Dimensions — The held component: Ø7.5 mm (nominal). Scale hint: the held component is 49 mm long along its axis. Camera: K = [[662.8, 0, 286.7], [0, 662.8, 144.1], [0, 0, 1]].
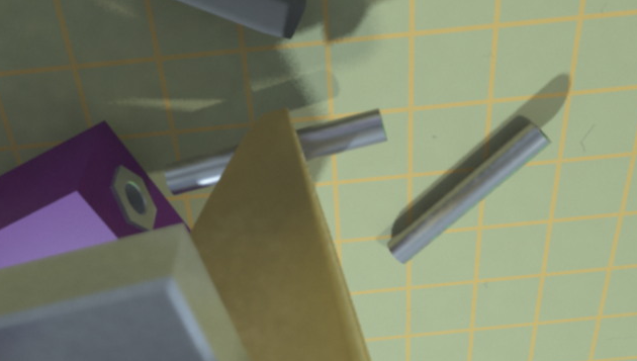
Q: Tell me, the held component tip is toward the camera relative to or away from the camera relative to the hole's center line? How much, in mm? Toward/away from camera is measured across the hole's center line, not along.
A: Away, 0.6 mm
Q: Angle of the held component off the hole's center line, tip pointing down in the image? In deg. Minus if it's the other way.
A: -11
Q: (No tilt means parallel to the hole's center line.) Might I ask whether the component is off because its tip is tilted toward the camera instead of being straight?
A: Yes
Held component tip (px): (171, 179)
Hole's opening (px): (136, 198)
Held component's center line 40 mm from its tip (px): (341, 135)
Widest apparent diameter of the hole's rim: 34 px
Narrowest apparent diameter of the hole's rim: 15 px
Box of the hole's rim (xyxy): [126, 182, 146, 213]
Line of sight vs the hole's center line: 65°
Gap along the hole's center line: 9.5 mm
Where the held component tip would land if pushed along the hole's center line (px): (136, 196)
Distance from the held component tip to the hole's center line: 0.6 mm
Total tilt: 12°
